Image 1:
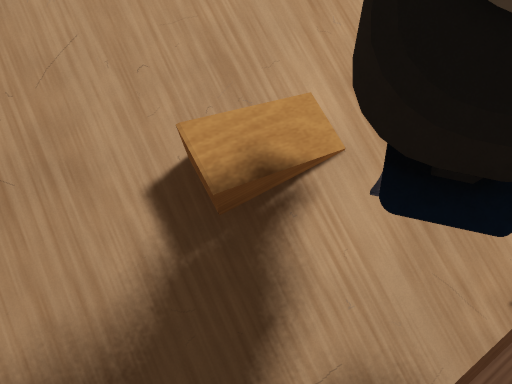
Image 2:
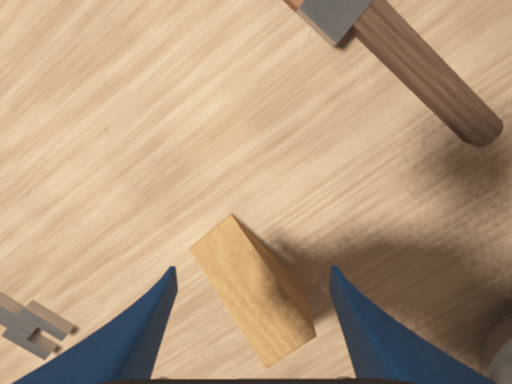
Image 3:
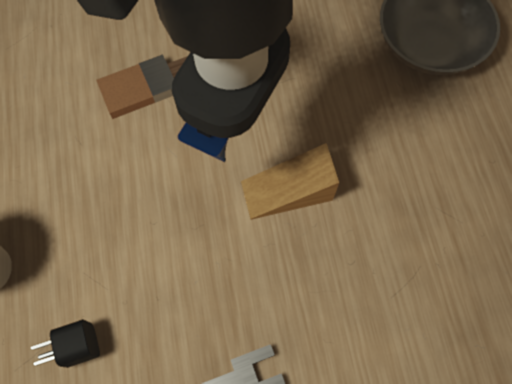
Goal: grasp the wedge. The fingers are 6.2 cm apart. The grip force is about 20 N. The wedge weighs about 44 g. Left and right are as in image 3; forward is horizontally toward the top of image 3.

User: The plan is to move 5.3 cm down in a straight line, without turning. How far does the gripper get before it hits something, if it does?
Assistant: All the way
